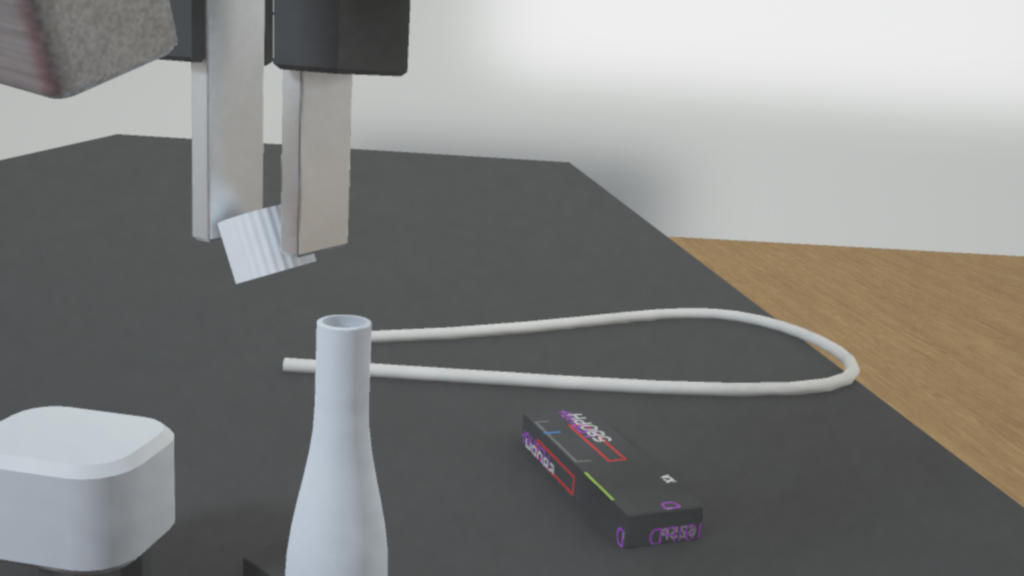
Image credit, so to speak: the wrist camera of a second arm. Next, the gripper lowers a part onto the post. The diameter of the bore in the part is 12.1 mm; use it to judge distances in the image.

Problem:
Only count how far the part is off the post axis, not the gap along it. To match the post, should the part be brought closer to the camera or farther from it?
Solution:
Closer
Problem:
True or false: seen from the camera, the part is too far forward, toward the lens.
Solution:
False
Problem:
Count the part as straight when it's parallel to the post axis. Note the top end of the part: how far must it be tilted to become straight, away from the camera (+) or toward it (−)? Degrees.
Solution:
-12°
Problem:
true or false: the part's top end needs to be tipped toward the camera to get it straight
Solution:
true
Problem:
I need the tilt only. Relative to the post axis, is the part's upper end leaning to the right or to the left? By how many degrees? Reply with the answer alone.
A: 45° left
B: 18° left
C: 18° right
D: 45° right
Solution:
B
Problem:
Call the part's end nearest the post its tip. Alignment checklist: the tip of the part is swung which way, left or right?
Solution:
right
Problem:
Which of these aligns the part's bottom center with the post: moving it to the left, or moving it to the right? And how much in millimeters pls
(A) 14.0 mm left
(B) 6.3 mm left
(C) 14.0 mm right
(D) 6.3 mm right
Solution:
C
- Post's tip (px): (344, 321)
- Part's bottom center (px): (276, 272)
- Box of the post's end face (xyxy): [316, 314, 371, 329]
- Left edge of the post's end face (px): (316, 321)
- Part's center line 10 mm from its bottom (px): (263, 228)
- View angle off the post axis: 74°
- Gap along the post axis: 3.4 mm
